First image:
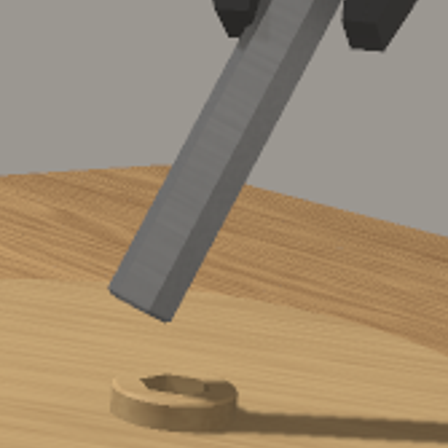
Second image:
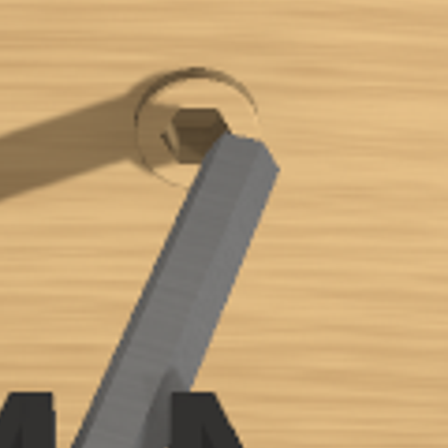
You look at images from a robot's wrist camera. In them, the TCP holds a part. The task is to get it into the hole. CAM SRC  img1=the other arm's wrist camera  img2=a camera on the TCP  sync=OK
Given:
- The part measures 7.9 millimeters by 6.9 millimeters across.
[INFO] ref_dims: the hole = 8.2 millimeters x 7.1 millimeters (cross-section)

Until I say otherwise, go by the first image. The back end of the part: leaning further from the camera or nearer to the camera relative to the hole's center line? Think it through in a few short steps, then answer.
If it were straight, the part would be seen about 76° from end-on
It's seen about 88° from end-on
Its back end leans 88 - 76 = 12° further from the camera, so its tip points nearer to the camera
Answer: Further

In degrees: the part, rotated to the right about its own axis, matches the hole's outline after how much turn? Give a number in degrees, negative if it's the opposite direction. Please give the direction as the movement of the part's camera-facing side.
0

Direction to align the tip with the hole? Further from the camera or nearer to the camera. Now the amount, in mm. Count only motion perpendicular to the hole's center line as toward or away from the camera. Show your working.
The first image: tip at (137, 308), hole at (175, 384)
The second image: tip at (244, 157), hole at (197, 136)
Let g be the gap along the axis, d the offset away from the first image's camera, and s the offset to the right in the first image
s ≈ -4.8 mm
In the first image it looks 7.9 mm out along the axis: 0.96 g + 0.28 d = 7.9
In the second image it looks 2.5 mm out along the axis: 0.46 g + 0.88 d + 0.14 s = 2.5
Solving: g = 8.5 mm, d = -0.8 mm
Answer: Further, 0.8 mm

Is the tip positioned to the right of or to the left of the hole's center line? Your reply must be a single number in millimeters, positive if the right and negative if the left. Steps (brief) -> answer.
Tip at (137, 308), hole at (175, 384)
Gap along the axis ≈ 8.4 mm
Pushed straight in, it lands at (131, 382)
Its miss has a component of 44.3 px to the left
Scale that way ≈ 9.16 px/mm
Offset = 44.3 / 9.16 = 4.8 mm
Answer: -4.8
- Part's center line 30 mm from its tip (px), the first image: (268, 62)
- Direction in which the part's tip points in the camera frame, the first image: [-0.47, 0.88, 0.03]
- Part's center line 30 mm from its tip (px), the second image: (147, 381)
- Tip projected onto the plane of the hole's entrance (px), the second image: (239, 121)
